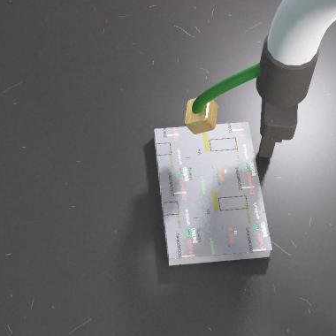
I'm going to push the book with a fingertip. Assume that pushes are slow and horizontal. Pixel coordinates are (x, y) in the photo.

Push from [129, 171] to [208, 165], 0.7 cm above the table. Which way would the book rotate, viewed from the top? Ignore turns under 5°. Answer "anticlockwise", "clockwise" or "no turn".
clockwise
